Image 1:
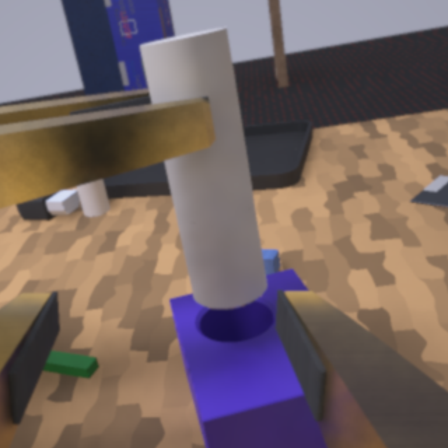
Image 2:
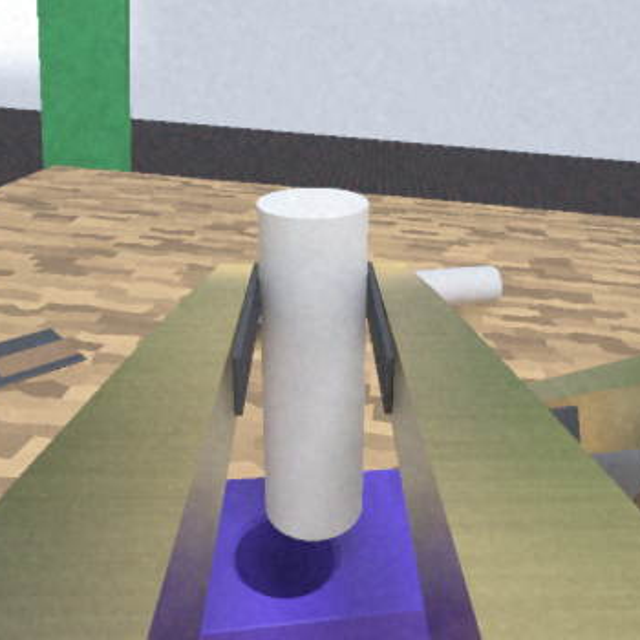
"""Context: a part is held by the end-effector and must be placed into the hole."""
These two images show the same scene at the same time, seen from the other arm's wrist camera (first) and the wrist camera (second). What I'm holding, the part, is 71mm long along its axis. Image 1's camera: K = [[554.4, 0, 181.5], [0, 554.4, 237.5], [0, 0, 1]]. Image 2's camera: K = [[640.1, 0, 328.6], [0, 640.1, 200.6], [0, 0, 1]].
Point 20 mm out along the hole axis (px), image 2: (290, 476)
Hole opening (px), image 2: (285, 551)

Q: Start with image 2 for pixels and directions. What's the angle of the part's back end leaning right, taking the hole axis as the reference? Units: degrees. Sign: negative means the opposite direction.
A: -4

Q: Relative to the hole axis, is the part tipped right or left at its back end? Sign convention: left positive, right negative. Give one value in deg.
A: 4
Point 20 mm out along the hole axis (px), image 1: (225, 260)

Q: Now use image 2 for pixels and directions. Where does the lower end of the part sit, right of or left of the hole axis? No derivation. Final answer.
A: Right

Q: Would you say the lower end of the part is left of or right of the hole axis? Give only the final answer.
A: Right
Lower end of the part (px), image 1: (230, 292)
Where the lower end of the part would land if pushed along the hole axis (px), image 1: (236, 327)
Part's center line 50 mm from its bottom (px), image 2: (313, 300)
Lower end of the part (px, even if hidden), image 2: (314, 506)

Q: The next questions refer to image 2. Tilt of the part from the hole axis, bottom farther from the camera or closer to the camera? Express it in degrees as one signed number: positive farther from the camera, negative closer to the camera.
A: 1
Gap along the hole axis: 12.6 mm

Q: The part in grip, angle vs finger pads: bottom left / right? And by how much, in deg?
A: 0°
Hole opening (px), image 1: (235, 316)
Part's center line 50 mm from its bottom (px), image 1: (198, 120)
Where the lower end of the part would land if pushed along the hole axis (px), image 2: (310, 552)

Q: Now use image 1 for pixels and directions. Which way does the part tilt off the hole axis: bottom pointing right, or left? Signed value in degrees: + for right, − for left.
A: 1
